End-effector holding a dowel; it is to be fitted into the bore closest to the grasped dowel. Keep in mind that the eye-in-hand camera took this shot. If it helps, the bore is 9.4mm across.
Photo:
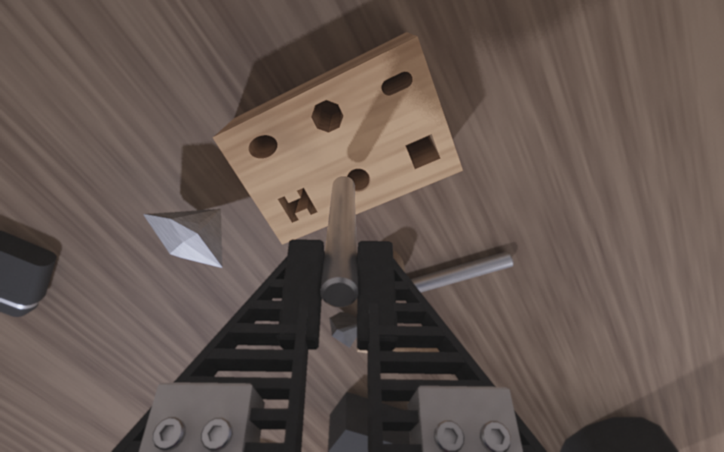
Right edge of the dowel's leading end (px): [352, 186]
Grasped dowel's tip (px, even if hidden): [343, 186]
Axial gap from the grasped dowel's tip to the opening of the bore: 11.1 mm
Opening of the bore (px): [358, 179]
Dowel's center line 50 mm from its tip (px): [340, 258]

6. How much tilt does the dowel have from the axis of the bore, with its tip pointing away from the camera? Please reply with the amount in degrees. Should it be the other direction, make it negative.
2

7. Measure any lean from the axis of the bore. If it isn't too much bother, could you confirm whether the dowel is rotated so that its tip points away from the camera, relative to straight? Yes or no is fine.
Yes

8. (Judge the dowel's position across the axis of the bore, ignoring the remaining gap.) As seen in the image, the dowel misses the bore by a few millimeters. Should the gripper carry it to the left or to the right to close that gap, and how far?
To the right, 5.6 mm

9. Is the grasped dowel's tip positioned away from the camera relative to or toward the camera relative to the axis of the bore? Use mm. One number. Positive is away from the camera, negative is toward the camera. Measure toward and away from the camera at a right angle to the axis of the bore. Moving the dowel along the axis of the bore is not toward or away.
-2.0

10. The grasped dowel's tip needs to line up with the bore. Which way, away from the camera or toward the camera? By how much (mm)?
Away, 2.0 mm
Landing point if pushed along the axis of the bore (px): [344, 174]
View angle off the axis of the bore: 22°
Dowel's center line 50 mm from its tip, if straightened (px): [339, 263]
